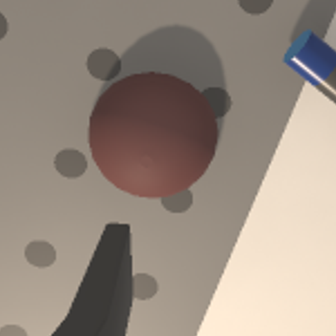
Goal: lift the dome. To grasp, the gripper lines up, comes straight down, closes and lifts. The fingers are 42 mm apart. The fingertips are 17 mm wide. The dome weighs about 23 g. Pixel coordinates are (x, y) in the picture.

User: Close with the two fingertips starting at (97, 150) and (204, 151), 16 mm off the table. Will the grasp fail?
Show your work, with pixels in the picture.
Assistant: Way in: a finger hits the dome at (97, 149).
Answer: Yes.
